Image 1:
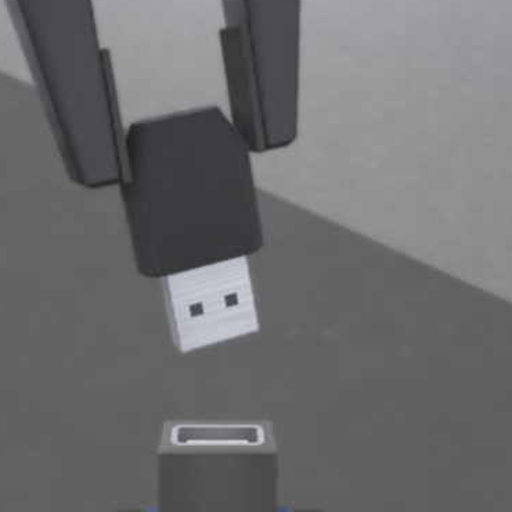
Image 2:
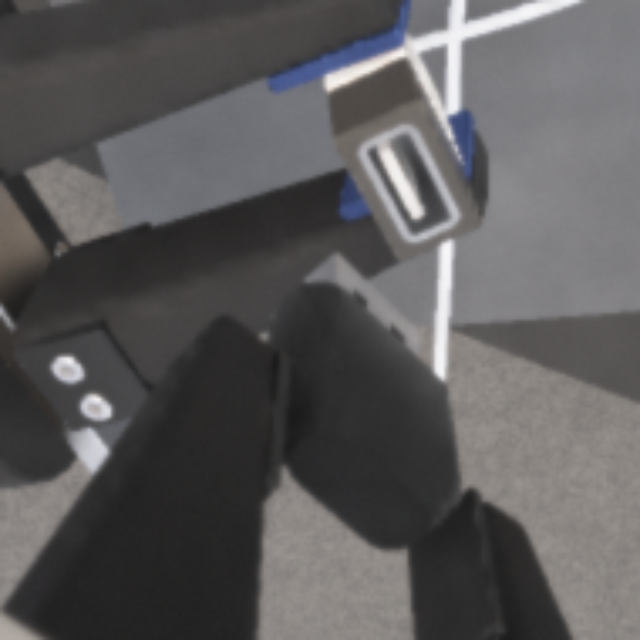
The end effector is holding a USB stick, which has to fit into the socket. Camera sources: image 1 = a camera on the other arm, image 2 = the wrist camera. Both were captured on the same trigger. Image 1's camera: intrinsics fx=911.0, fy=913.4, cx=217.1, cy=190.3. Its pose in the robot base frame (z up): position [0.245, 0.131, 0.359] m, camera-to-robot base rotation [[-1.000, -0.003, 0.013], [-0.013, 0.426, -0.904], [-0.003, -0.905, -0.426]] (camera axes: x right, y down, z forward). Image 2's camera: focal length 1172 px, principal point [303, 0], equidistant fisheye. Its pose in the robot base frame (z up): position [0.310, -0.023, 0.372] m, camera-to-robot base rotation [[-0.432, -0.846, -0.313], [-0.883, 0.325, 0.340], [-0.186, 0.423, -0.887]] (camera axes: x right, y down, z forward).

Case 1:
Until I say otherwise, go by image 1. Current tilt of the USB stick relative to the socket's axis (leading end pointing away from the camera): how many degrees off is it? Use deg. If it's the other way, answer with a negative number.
0
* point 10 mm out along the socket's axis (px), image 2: [421, 230]

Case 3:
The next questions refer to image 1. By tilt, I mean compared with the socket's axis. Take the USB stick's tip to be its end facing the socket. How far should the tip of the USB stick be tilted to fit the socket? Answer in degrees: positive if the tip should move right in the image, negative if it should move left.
-10°
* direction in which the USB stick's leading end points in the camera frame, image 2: [0.05, -0.18, 0.98]
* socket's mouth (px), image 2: [410, 185]
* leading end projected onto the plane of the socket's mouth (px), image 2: [348, 211]
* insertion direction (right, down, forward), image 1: [0.00, 0.98, 0.19]
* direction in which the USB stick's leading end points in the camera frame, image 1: [0.18, 0.96, 0.20]

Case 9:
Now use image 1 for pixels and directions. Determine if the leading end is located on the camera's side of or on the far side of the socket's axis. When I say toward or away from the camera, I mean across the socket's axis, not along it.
camera's side

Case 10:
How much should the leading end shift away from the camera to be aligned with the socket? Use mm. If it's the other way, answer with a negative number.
7.6
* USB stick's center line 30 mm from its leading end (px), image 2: [360, 471]
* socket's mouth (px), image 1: [217, 435]
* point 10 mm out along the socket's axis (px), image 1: [217, 375]
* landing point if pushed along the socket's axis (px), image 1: [216, 458]
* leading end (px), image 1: [216, 337]
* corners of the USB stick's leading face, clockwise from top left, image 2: [303, 279], [336, 250], [419, 330], [386, 357]
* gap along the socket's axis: 19.0 mm
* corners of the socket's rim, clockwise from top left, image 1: [178, 427], [257, 427], [258, 442], [176, 442]

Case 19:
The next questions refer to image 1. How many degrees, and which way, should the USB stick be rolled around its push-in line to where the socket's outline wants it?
18° clockwise.

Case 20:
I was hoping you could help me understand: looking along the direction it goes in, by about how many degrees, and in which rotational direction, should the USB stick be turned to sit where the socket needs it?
18° clockwise

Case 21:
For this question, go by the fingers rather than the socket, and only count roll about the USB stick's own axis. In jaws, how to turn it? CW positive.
-6°

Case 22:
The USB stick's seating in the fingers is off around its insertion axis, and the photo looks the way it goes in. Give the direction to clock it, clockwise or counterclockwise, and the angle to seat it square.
counterclockwise, 6°
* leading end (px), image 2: [361, 305]

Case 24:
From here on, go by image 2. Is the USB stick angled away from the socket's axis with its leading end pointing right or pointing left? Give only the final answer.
right

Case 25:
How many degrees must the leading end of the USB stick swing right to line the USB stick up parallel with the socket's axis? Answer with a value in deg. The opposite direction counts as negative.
-3
